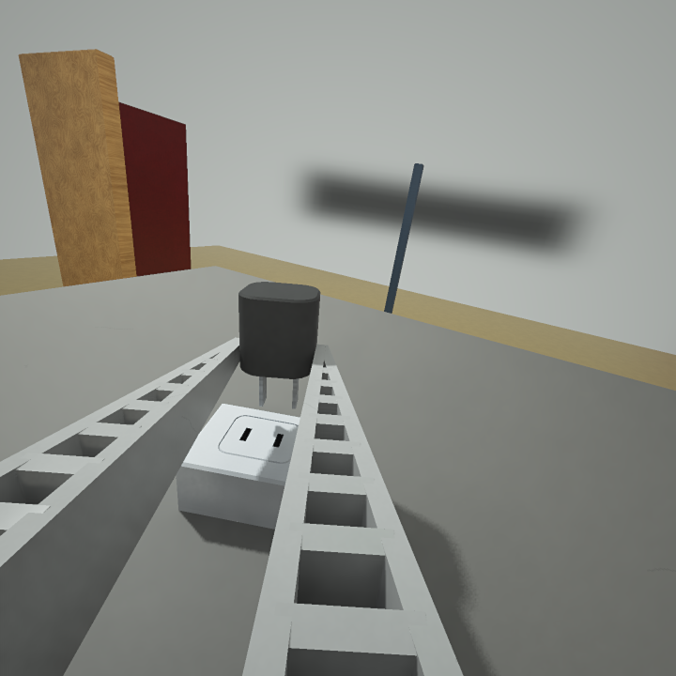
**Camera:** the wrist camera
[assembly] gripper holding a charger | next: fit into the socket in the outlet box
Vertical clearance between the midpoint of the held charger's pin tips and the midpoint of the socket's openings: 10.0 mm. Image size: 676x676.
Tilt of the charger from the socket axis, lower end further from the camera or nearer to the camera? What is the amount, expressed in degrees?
Nearer, 3°
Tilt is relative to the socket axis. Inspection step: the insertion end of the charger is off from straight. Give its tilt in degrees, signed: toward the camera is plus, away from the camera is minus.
3°
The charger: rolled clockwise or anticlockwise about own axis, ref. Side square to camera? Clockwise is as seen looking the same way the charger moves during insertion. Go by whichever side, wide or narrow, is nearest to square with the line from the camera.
Clockwise
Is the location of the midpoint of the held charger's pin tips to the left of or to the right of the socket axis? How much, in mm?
Right, 5.5 mm
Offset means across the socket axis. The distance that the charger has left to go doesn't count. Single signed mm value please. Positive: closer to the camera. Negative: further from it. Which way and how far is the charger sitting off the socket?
-7.8
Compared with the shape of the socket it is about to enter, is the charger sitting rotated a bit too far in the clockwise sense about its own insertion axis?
No
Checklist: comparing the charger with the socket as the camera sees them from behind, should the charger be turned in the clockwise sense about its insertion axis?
Yes
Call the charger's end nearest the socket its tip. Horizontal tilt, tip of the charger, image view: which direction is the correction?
Left
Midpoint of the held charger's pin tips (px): (278, 403)
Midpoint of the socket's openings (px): (262, 437)
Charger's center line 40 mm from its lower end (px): (281, 306)
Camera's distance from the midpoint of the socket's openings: 13.0 cm
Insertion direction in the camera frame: [-0.14, 0.92, 0.37]
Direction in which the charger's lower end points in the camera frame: [-0.08, 0.94, 0.34]
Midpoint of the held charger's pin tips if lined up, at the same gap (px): (263, 416)
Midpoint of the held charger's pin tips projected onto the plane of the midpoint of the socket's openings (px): (277, 424)
